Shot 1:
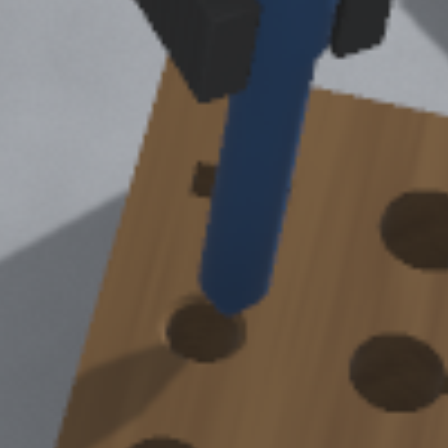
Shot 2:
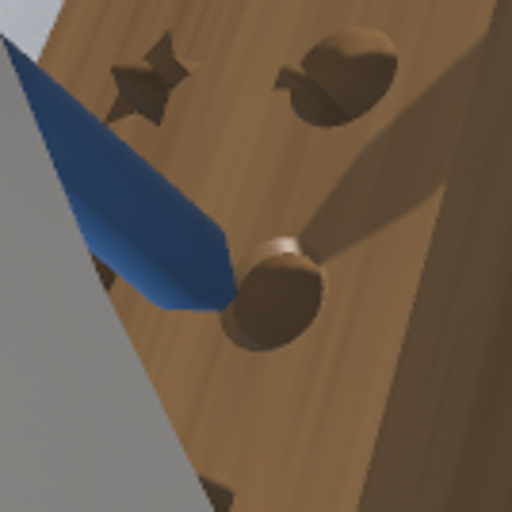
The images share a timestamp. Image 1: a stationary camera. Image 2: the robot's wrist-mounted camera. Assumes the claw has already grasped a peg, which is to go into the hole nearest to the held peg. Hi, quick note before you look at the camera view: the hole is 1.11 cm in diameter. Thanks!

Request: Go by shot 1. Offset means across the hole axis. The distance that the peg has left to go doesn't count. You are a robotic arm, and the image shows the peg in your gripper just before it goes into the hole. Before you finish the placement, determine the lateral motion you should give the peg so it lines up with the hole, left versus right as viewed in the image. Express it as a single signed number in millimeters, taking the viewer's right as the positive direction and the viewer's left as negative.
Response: -3 mm
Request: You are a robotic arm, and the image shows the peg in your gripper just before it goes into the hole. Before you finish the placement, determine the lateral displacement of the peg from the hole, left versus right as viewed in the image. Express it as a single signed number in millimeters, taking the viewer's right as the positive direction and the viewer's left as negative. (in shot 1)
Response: +3 mm
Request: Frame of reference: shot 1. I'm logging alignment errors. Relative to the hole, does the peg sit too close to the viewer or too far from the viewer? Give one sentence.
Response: It sits too far from the viewer.
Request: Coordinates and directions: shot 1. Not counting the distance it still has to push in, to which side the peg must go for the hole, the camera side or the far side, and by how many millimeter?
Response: To the camera side, 2 mm.
